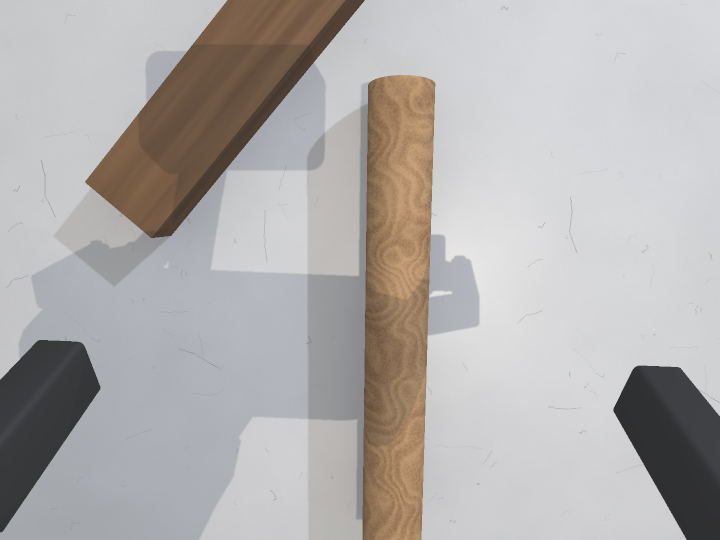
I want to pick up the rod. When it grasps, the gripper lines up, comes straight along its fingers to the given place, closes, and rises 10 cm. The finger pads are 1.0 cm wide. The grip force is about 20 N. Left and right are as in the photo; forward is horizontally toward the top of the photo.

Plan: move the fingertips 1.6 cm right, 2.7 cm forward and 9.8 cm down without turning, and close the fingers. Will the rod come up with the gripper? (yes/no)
no
